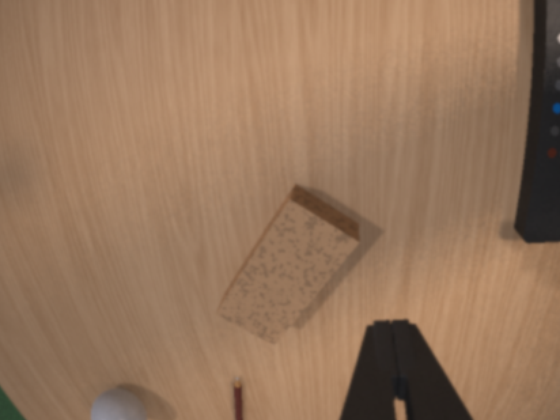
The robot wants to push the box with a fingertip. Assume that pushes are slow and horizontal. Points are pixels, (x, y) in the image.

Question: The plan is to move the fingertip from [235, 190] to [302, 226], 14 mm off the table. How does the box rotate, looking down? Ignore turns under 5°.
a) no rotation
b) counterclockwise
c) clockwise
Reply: c
